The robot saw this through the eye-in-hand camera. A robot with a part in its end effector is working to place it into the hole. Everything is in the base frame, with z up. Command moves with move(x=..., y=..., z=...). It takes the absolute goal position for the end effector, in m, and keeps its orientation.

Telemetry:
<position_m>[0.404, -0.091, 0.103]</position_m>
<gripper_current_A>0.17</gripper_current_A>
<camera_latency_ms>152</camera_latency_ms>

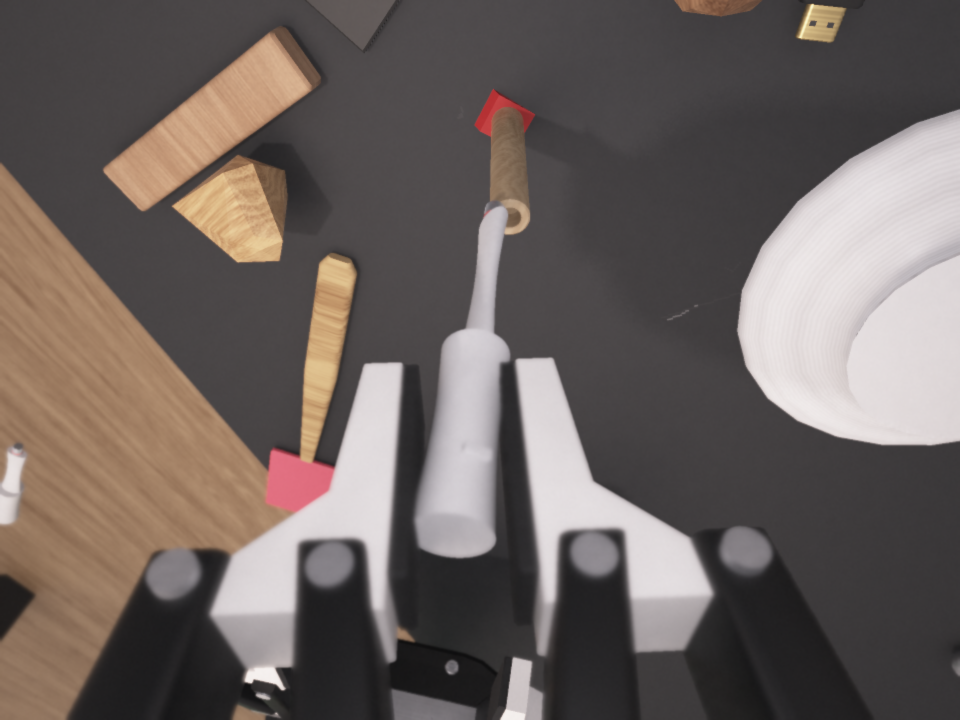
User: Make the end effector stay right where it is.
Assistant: move(x=0.404, y=-0.091, z=0.103)
